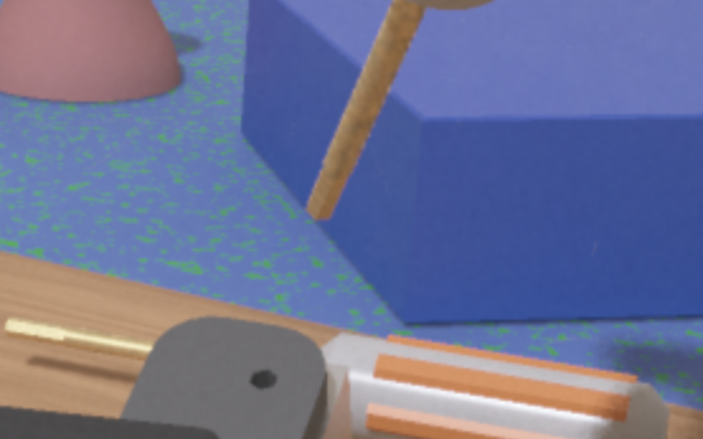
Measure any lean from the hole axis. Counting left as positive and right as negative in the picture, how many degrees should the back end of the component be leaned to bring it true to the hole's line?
12.3°
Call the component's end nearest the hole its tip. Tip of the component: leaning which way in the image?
Left
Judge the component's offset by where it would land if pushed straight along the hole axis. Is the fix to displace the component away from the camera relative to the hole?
Yes
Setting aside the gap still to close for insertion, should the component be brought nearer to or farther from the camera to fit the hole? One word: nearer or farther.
farther
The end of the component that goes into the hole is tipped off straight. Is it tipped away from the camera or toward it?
away
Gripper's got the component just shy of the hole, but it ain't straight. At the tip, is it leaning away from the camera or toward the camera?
Away
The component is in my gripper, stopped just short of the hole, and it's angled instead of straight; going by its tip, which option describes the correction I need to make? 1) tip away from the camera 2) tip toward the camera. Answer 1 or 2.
2
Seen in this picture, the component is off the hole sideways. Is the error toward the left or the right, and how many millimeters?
Toward the right, 7.8 mm
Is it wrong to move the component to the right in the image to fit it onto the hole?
Yes
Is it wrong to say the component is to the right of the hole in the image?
No
